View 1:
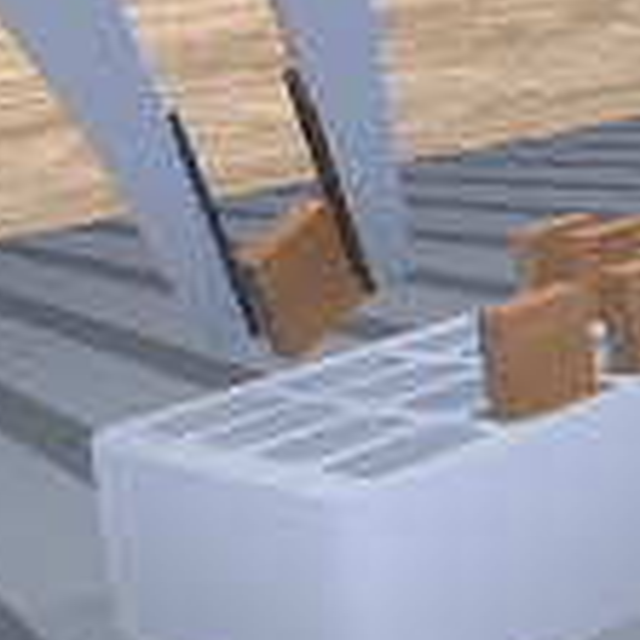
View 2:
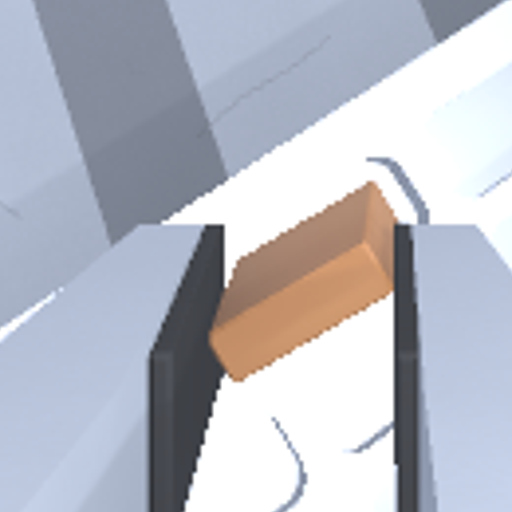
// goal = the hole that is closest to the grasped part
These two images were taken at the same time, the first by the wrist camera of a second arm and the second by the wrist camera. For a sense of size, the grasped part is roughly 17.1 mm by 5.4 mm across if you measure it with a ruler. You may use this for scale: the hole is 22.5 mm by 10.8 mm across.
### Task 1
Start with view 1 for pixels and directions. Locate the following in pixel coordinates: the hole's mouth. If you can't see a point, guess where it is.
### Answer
(344, 372)
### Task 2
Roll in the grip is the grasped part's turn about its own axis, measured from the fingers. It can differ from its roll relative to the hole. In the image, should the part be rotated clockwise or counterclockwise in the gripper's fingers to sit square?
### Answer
clockwise
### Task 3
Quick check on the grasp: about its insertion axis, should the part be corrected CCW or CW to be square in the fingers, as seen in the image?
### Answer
CW
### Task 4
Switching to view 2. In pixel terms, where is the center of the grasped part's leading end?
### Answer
(317, 240)
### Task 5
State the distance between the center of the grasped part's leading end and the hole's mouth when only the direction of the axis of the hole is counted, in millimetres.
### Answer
8 mm
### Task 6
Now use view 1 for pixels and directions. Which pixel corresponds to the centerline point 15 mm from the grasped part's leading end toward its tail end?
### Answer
(289, 254)
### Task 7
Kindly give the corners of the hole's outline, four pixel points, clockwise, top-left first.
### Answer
(269, 387), (374, 353), (418, 358), (312, 393)
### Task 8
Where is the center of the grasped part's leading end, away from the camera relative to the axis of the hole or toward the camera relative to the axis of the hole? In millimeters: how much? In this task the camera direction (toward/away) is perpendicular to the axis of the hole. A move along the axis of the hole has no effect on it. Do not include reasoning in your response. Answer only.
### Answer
Toward, 1 mm
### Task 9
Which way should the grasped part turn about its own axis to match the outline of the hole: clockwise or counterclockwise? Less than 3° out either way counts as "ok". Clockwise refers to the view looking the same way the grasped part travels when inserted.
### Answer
ok
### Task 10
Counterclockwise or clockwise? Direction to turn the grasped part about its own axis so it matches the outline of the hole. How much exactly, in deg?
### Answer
Counterclockwise, 0.9°
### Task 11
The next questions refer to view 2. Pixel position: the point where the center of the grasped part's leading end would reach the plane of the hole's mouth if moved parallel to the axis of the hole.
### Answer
(304, 247)
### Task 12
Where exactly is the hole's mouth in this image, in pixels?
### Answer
(332, 241)
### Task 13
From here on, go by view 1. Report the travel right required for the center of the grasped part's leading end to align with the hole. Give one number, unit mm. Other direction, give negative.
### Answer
+3
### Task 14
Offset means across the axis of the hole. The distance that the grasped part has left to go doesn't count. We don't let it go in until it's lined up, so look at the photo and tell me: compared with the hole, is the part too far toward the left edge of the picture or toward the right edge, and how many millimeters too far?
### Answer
Toward the left edge, 3 mm
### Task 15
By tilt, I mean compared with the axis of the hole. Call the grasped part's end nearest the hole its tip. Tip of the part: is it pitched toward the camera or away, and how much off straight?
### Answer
Away, 25.5°
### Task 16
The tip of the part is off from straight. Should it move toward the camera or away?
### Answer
toward
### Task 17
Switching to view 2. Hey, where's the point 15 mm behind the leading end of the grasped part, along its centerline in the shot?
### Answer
(304, 294)
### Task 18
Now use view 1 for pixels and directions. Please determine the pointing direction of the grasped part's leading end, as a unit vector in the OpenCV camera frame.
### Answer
[0.32, 0.79, 0.52]
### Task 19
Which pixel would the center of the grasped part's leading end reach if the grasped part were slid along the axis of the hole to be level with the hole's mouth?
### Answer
(326, 376)
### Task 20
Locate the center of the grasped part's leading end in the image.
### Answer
(319, 327)
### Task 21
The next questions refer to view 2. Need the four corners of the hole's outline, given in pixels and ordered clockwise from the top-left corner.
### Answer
(219, 256), (387, 144), (440, 226), (273, 345)
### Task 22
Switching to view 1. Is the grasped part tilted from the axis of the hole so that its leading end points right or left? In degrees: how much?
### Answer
Right, 11.4°
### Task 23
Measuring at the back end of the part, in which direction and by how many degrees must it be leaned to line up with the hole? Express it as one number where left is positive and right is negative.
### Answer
-11.4°
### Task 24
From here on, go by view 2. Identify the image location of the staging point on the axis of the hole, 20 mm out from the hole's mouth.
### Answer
(370, 222)
